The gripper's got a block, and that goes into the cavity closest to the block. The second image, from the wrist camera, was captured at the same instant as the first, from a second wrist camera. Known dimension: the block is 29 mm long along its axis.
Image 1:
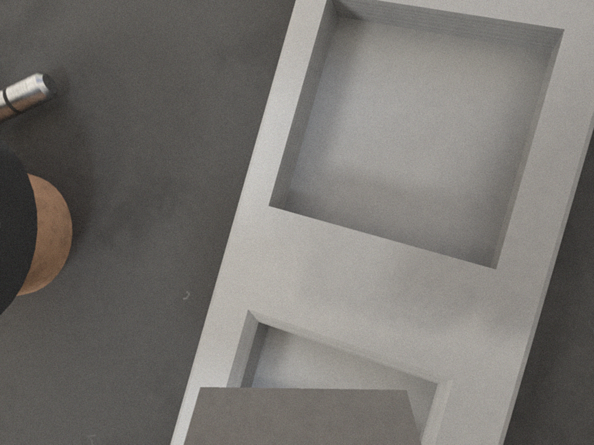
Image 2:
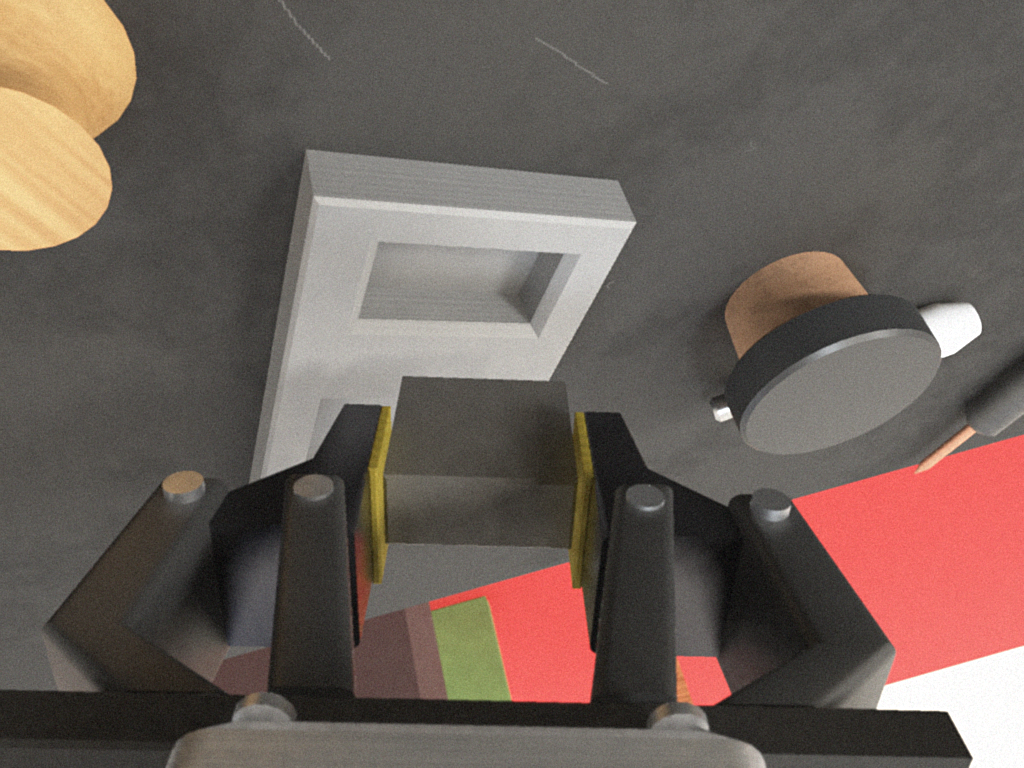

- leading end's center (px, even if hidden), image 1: (302, 422)
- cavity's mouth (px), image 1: (327, 405)
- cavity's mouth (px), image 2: (463, 294)
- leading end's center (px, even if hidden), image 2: (483, 408)
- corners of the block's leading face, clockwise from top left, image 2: (406, 377), (561, 382), (556, 438), (407, 433)
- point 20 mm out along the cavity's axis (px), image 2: (487, 385)
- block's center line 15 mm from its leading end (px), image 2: (481, 459)
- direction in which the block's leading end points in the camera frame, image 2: [-0.01, -0.49, 0.87]
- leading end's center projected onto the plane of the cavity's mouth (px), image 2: (457, 309)
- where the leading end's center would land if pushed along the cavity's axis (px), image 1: (333, 383)
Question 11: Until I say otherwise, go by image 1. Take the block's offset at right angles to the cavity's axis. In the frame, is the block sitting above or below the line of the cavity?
Above
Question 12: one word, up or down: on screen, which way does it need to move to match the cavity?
down
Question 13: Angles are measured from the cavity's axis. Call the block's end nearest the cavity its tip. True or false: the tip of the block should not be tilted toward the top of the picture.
True
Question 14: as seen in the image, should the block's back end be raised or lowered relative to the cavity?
it should be raised.
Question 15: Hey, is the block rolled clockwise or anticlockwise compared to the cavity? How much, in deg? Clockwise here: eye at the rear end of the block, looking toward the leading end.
anticlockwise, 13°
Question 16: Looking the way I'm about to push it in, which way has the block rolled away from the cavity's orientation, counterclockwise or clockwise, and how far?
Counterclockwise, 13°.
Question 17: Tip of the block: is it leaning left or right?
Left.
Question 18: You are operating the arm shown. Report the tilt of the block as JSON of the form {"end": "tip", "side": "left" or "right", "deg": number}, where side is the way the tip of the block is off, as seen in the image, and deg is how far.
{"end": "tip", "side": "left", "deg": 12}
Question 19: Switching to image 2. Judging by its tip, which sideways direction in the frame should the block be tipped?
Left
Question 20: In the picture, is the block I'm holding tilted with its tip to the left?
No
